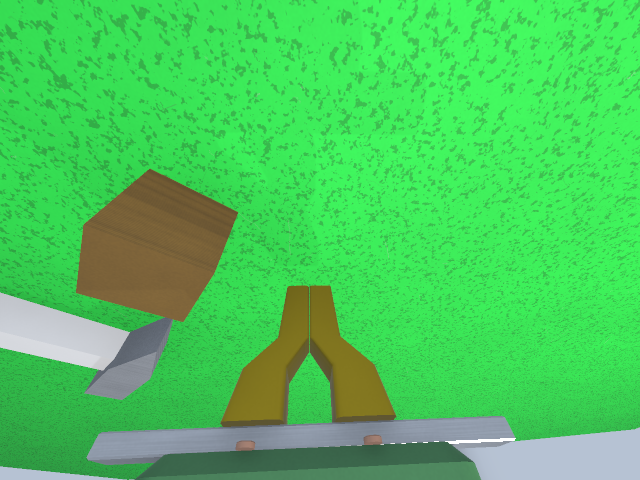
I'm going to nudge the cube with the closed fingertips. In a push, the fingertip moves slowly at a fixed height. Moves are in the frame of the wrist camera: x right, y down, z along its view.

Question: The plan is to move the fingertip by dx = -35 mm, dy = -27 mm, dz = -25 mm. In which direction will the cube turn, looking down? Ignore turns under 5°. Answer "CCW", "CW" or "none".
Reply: CCW

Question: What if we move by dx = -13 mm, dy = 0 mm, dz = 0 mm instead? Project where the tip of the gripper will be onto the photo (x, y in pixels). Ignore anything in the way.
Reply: (281, 295)

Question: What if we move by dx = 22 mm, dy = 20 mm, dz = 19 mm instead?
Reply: (351, 324)

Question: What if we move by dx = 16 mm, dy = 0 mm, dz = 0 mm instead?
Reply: (344, 295)
